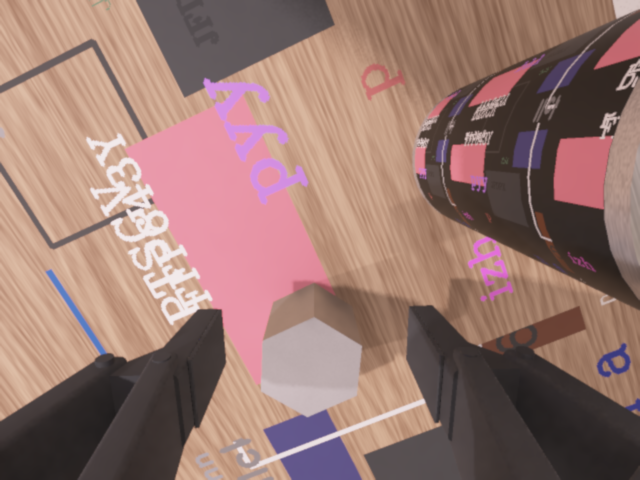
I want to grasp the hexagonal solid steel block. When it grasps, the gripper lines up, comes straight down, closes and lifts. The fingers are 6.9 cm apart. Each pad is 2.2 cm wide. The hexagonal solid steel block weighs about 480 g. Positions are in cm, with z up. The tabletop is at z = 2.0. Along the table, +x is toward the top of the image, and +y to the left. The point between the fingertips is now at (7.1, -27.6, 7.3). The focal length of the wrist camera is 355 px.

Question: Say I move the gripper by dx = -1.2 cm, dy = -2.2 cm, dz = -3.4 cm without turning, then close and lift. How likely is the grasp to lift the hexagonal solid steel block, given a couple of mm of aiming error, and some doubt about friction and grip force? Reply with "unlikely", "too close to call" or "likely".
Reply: unlikely

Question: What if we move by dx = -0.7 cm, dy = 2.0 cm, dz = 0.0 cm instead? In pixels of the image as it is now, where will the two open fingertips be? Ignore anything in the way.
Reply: (173, 352) and (354, 349)

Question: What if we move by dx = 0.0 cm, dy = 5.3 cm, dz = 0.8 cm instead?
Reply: (69, 348) and (264, 344)

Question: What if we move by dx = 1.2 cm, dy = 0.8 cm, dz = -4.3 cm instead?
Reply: (227, 269) and (369, 267)

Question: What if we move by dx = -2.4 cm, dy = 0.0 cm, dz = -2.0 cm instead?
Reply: (239, 361) and (392, 358)

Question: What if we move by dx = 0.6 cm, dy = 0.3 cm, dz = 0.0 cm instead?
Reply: (215, 320) and (400, 317)

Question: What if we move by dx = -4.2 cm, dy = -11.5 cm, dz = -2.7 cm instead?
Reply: (483, 384) and (624, 382)

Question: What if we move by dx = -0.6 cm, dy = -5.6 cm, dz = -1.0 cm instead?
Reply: (368, 336) and (535, 333)

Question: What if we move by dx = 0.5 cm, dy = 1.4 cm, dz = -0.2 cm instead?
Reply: (188, 321) and (370, 318)
